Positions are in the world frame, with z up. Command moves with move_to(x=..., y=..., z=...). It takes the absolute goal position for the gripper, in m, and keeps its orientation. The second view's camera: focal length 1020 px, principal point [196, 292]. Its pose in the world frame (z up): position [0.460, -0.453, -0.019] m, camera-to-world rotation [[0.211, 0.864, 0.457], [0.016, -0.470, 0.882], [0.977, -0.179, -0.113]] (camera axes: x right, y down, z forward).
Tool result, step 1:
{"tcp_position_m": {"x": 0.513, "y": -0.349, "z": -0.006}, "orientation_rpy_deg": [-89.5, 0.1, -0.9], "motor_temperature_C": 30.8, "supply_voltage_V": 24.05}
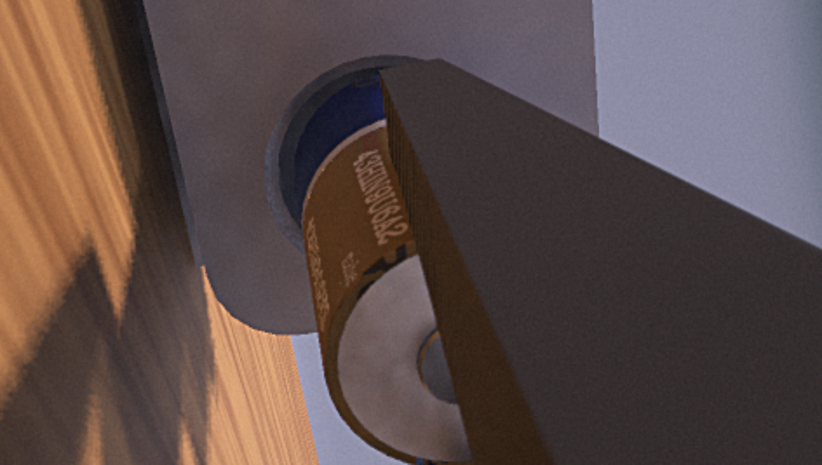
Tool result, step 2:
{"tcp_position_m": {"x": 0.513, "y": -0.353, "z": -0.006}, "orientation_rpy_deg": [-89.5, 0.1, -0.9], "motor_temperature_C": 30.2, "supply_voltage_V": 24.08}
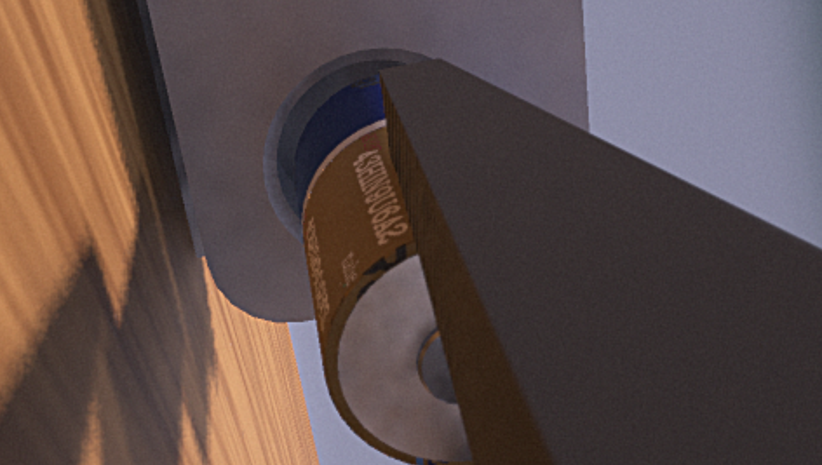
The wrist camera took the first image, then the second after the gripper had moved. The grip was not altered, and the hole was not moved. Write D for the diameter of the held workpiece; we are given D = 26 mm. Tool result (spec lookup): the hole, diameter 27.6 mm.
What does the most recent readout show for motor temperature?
30.2 C
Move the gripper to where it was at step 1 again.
move_to(x=0.513, y=-0.349, z=-0.006)
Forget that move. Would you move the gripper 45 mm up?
move_to(x=0.513, y=-0.353, z=0.039)
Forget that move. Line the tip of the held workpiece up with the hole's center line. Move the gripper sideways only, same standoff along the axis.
move_to(x=0.514, y=-0.353, z=-0.007)
